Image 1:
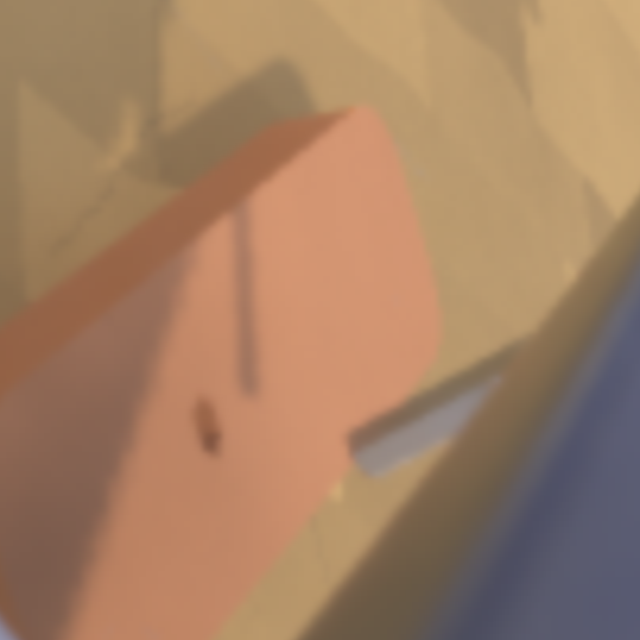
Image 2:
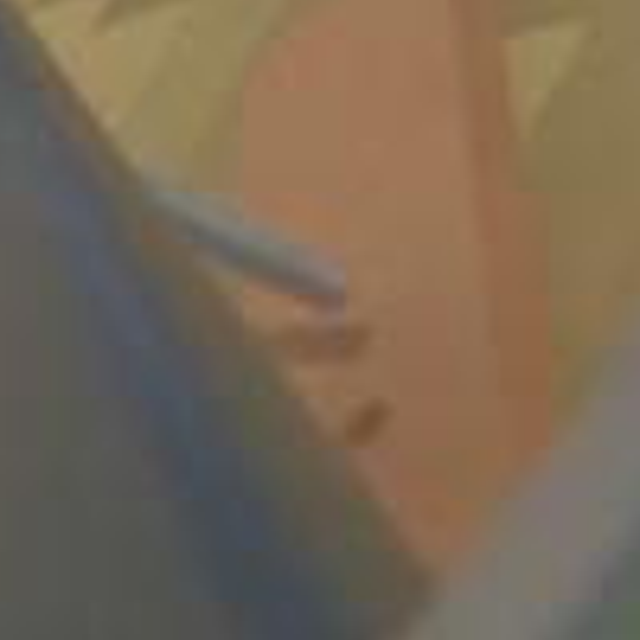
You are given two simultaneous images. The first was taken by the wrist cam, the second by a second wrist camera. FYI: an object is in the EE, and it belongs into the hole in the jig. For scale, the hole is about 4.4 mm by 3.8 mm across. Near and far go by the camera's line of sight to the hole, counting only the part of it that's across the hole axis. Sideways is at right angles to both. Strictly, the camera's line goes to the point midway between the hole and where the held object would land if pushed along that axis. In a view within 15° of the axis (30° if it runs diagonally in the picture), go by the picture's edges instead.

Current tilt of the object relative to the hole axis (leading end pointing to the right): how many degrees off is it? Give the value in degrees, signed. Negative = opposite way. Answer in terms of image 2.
16
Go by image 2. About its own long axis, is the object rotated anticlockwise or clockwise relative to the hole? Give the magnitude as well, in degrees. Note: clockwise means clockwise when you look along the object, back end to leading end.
Hard to tell from this view: probably between 1° anticlockwise and 38° anticlockwise. A closer look or another angle would help.
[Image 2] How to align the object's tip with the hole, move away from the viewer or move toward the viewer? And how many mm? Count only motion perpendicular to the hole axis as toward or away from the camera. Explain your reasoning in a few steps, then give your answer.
Image 2: leading end at x=341, y=294, hole at x=363, y=426
Image 1: leading end at x=360, y=456, hole at x=207, y=425
Let g be the gap along the axis, d the offset away from image 2's camera, and s the offset to the right in image 2
s ≈ 5.6 mm
In image 2 it looks 7.1 mm out along the axis: 0.86 g + 0.52 d - 0.01 s = 7.1
In image 1 it looks 3.6 mm across the axis (down is positive): -0.64 d + 0.77 s = 3.6
Solving: g = 7.6 mm, d = 1.1 mm
So: 1.1 mm toward
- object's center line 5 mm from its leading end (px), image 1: x=426, y=420
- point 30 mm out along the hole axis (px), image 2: x=58, y=156
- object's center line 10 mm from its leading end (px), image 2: x=211, y=233
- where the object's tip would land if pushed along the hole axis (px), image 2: x=415, y=360
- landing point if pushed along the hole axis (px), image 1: x=243, y=475
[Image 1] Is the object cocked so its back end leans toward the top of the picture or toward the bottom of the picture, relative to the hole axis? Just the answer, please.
up
